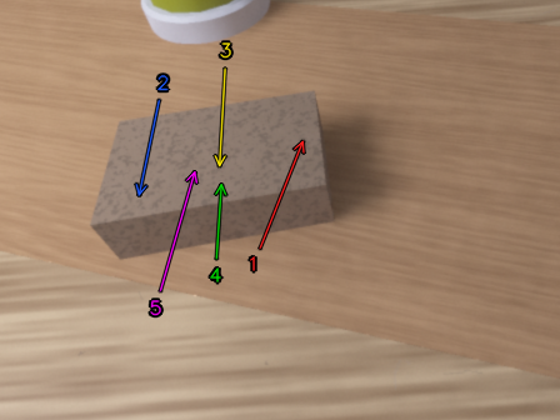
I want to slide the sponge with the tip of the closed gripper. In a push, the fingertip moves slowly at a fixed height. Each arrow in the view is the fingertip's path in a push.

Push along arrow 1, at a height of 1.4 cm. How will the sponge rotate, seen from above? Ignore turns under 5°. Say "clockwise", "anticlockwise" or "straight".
anticlockwise
